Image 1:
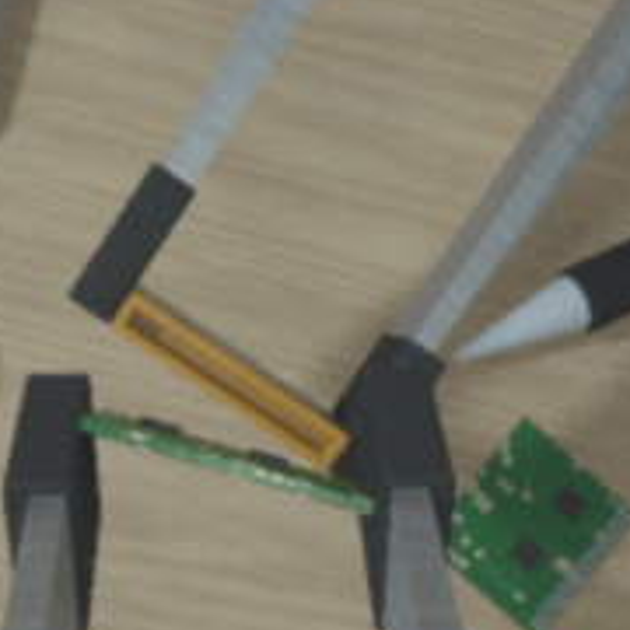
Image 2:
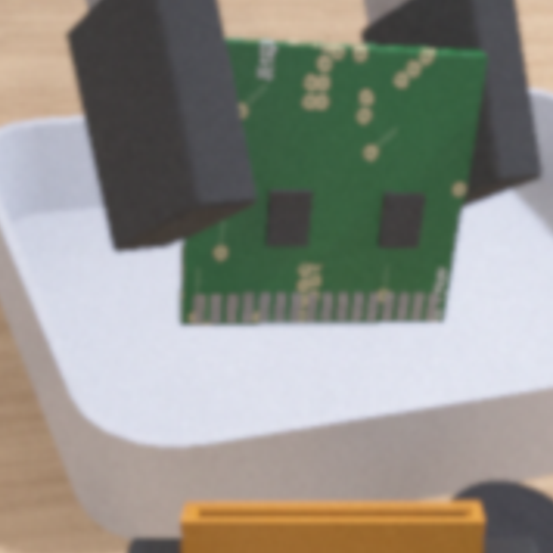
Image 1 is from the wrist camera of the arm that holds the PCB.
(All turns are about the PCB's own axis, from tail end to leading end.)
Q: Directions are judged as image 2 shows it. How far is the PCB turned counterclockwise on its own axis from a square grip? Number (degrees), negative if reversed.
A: -17

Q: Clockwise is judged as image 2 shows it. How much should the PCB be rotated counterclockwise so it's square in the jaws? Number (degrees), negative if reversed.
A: +17
